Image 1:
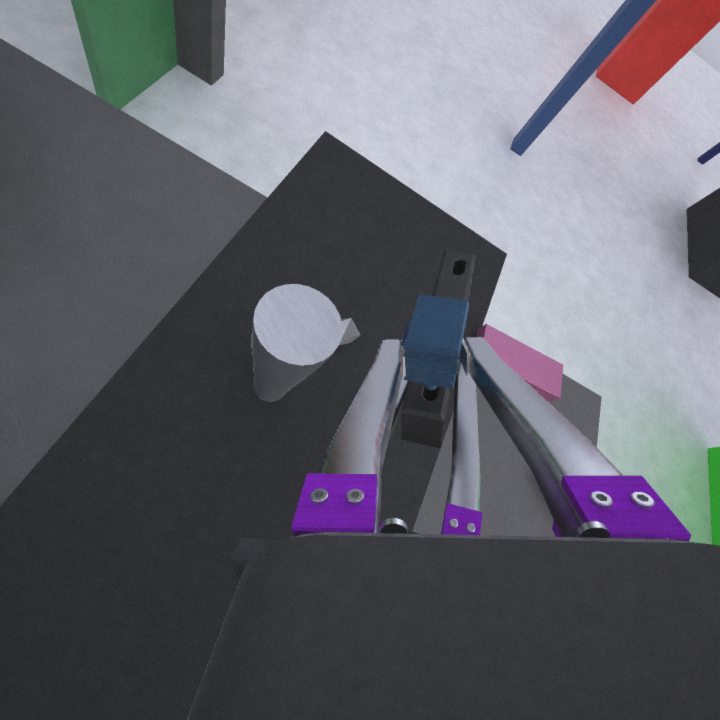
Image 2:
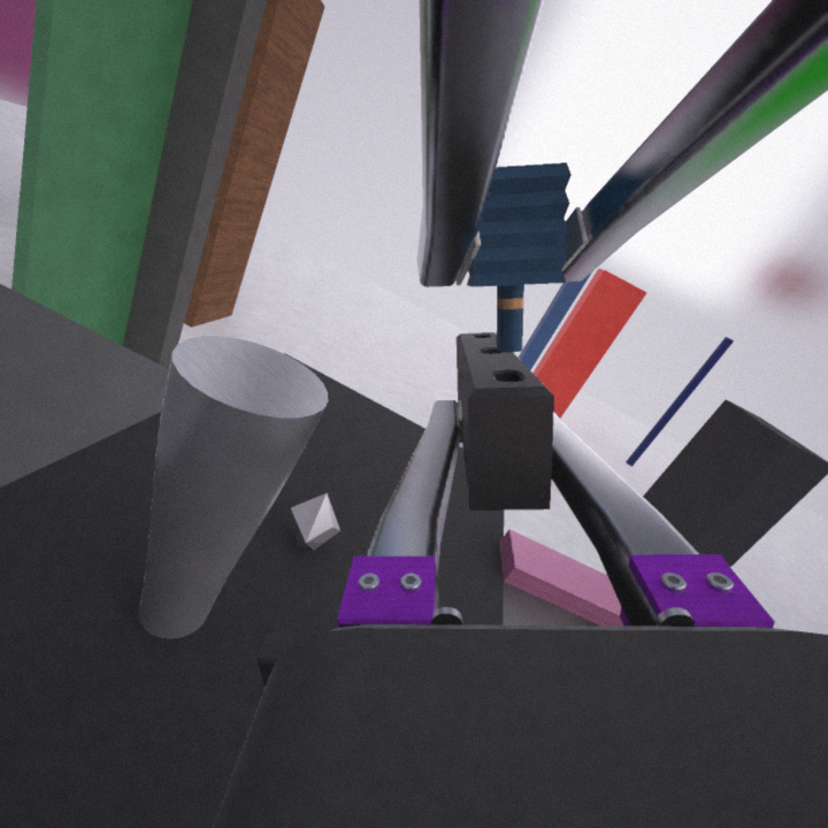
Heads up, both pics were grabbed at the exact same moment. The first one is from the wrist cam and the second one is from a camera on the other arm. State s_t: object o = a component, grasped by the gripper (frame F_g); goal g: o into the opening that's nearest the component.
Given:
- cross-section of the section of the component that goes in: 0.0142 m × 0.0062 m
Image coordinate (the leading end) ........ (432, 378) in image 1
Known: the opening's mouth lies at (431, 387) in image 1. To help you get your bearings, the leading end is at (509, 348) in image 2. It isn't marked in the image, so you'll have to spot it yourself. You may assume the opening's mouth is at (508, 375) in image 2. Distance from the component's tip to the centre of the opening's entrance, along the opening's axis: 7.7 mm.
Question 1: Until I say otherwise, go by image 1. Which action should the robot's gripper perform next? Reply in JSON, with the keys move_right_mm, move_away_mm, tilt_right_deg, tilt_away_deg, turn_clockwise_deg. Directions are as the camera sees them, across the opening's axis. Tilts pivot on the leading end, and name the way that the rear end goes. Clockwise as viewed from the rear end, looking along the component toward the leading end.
{"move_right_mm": -0.2, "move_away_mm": -0.2, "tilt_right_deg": 0, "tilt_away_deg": 0, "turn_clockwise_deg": 0}
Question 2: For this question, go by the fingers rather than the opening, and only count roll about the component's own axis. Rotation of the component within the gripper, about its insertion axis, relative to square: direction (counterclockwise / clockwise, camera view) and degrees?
clockwise, 15°
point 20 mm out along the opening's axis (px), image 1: (433, 364)
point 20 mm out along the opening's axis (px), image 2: (508, 303)
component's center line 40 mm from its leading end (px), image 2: (511, 192)
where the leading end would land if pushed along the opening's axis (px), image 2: (508, 375)
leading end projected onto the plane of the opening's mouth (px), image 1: (431, 387)
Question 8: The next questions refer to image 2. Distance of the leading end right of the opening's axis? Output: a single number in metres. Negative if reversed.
0.0001
